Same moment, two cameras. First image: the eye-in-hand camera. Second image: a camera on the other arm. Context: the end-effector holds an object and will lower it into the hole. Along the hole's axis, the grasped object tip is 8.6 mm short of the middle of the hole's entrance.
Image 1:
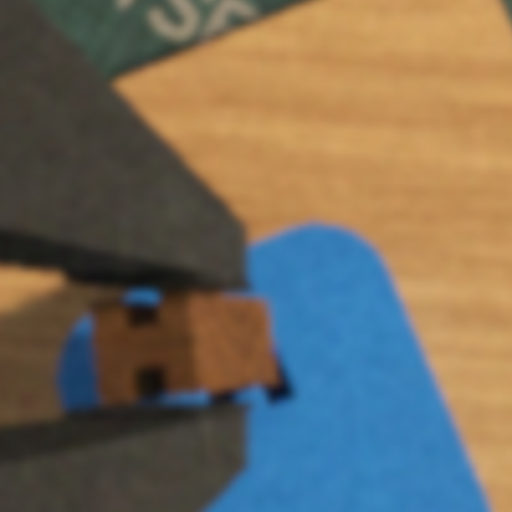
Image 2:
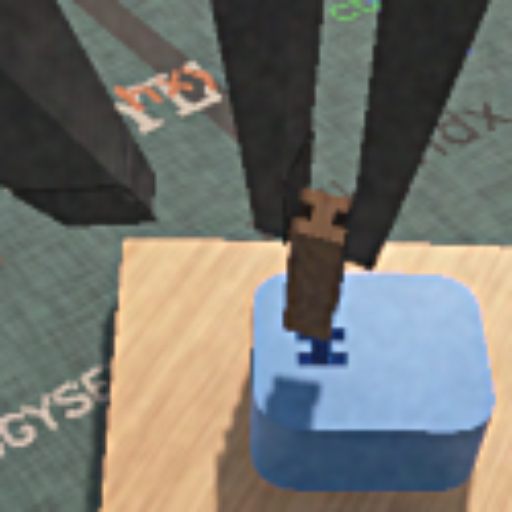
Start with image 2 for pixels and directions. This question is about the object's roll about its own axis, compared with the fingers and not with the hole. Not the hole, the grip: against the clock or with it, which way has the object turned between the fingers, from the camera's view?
against

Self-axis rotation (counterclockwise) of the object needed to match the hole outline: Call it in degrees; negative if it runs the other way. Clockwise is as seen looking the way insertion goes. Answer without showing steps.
16

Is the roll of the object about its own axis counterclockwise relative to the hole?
No

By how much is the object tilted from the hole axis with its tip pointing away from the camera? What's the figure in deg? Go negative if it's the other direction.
11
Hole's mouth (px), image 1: [239, 374]
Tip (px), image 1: [232, 346]
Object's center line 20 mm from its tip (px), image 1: [183, 346]
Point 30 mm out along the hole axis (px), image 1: [226, 359]
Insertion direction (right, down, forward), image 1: [0.00, 0.12, 0.99]
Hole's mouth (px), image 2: [321, 347]
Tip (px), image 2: [311, 315]
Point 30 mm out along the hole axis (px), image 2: [334, 237]
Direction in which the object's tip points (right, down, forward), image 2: [0.03, 0.46, 0.89]
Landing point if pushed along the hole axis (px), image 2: [308, 344]
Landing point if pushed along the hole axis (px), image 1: [235, 351]

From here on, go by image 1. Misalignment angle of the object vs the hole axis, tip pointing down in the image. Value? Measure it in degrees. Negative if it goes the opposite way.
-4

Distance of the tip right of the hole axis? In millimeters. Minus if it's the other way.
-0.5

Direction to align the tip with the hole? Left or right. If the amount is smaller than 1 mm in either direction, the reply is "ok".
ok
